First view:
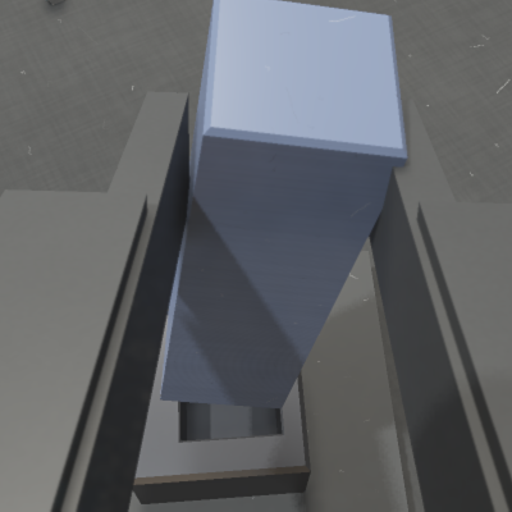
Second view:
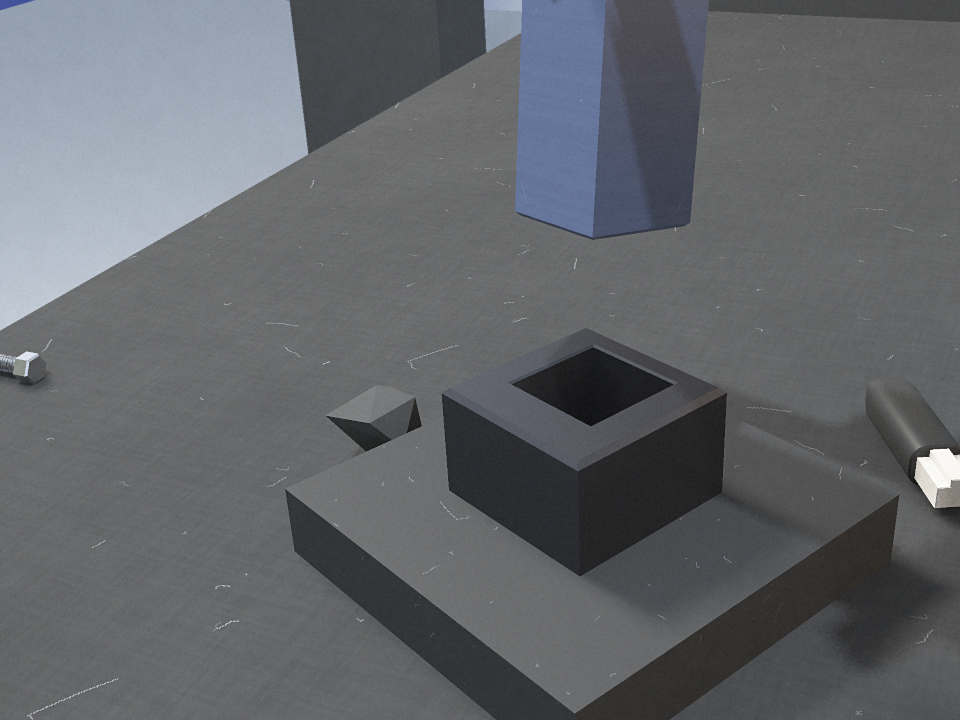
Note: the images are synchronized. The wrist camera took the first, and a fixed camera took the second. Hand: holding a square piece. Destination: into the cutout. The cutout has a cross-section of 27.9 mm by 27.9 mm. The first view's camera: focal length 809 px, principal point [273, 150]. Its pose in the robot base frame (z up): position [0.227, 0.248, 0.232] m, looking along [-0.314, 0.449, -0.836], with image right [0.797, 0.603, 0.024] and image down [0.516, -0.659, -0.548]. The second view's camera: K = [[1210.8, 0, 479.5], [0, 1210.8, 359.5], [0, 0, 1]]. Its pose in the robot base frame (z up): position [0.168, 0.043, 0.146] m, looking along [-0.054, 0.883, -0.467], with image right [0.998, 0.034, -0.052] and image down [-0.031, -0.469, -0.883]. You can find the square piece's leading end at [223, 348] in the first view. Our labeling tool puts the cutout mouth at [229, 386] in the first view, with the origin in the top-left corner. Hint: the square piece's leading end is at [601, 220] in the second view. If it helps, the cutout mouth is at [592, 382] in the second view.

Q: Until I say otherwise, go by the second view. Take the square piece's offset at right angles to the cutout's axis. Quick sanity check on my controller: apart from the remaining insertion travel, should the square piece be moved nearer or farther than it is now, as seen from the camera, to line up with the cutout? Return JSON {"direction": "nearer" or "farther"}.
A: {"direction": "farther"}

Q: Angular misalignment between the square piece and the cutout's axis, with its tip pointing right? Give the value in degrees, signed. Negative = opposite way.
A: -3.7

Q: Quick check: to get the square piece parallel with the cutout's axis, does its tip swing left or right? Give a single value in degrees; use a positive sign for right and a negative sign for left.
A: 3.7

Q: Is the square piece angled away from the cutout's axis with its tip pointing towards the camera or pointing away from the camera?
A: towards

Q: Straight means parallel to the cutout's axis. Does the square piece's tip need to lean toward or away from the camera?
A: It needs to lean away from the camera.

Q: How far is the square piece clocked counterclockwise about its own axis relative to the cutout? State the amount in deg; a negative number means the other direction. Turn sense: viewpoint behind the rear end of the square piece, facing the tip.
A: -5.3
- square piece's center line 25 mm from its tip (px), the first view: [237, 300]
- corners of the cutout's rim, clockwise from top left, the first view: [179, 342], [274, 336], [282, 433], [180, 440]
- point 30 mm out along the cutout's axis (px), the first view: [226, 350]
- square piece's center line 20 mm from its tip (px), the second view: [606, 130]
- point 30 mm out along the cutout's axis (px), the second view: [590, 268]
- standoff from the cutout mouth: 43.1 mm
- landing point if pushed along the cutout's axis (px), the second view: [602, 389]
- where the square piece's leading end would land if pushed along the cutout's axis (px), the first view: [227, 401]
